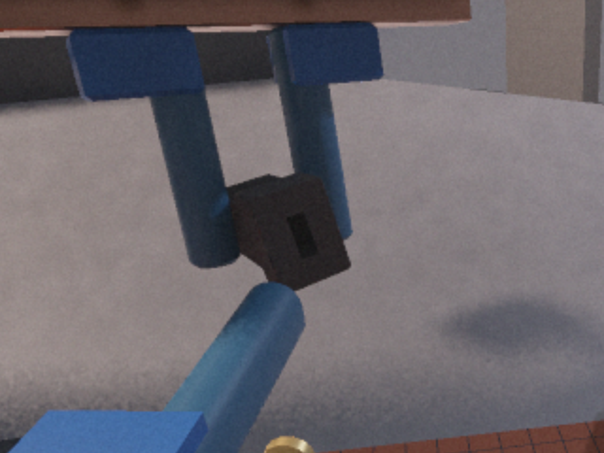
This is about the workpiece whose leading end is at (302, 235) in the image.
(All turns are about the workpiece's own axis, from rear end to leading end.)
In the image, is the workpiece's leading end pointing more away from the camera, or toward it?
Toward
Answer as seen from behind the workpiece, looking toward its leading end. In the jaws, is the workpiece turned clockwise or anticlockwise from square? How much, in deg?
9.5° clockwise
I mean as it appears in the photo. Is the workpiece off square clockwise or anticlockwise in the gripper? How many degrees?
9.5° anticlockwise
